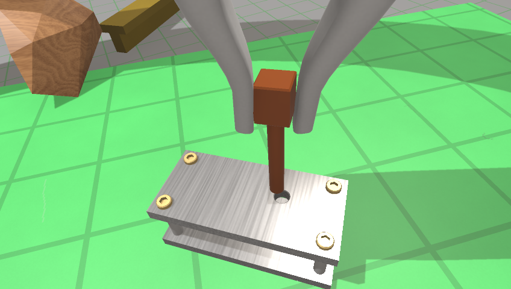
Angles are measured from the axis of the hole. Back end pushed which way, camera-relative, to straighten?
Toward the camera.
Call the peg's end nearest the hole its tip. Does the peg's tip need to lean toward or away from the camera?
It needs to lean away from the camera.
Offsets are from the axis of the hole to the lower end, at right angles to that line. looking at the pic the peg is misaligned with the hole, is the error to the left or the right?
to the left
